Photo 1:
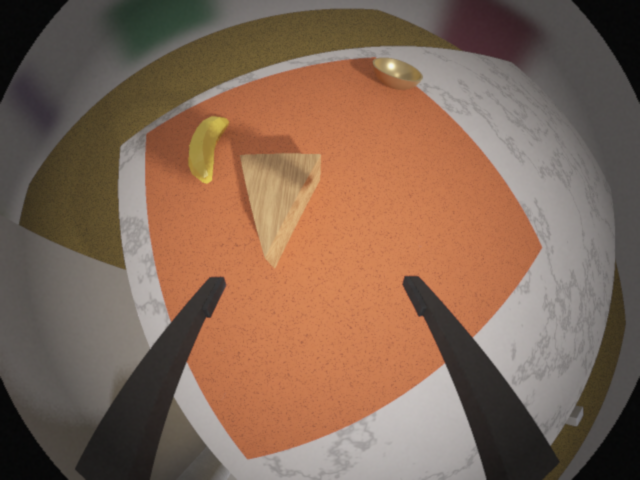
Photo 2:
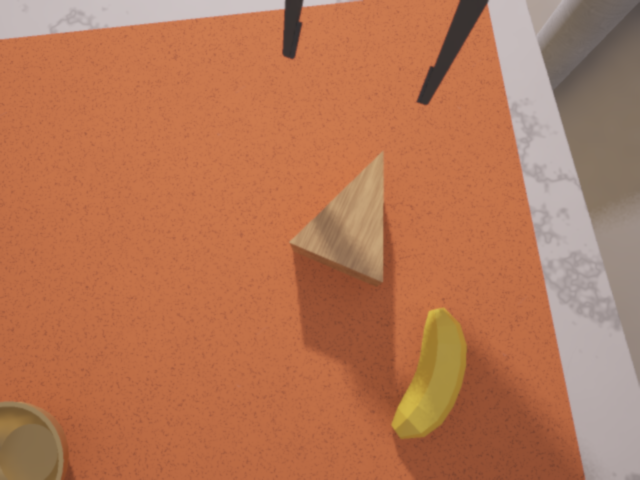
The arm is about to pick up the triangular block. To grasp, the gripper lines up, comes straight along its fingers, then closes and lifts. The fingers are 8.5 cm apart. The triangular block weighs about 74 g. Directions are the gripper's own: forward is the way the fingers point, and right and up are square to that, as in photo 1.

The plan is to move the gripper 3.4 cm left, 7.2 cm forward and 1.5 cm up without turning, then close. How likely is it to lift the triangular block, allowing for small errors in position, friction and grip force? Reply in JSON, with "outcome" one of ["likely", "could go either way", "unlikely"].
{"outcome": "unlikely"}
